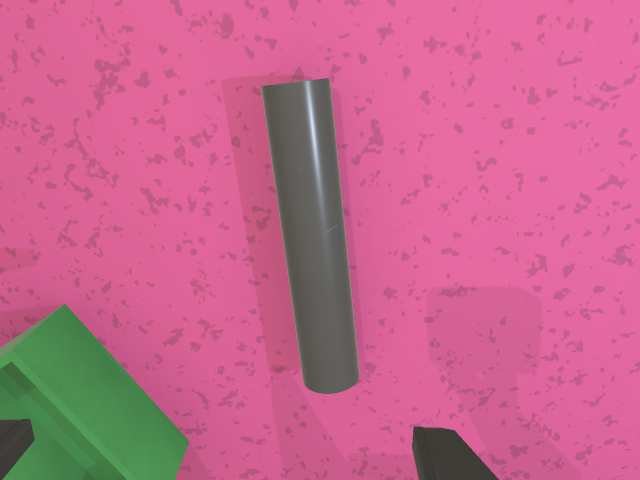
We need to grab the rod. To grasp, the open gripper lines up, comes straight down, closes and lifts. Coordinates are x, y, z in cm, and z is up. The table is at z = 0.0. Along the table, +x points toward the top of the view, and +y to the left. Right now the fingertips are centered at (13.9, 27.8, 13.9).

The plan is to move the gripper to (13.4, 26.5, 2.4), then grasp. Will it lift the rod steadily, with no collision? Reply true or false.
false

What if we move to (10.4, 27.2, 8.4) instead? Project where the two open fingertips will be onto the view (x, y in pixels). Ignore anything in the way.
(167, 404) and (399, 408)

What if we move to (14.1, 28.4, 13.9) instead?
(1, 418) and (381, 426)
